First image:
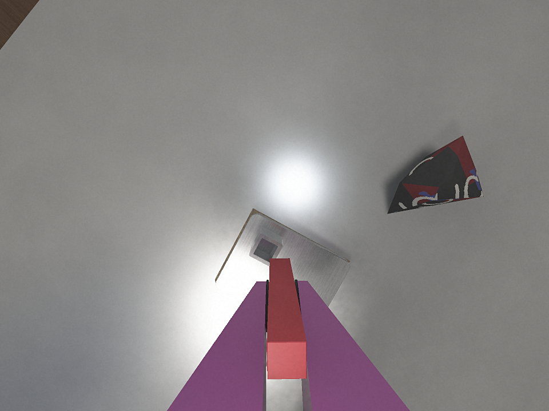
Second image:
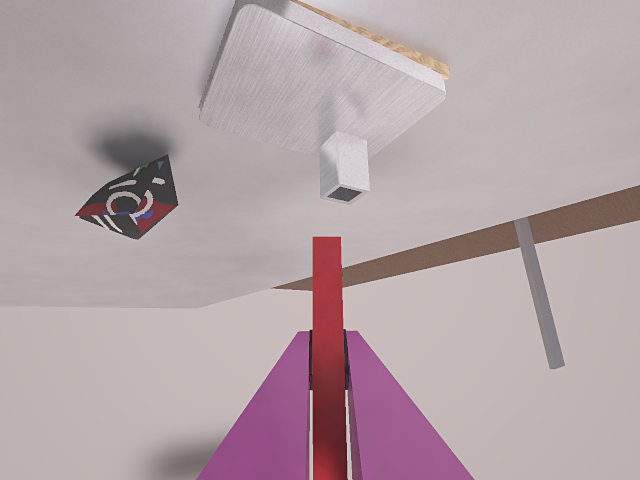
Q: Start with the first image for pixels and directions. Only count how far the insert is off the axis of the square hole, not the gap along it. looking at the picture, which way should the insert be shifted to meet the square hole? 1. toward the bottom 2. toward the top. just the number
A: 2

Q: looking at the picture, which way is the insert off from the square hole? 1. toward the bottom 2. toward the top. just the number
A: 1

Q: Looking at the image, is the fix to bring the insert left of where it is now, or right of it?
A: The fix is to bring it left.

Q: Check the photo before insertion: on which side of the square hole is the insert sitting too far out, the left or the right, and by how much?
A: The right, 7.7 mm

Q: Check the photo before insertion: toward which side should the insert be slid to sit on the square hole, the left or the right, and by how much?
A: The left, 7.7 mm

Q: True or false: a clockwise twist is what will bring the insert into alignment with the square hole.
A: True
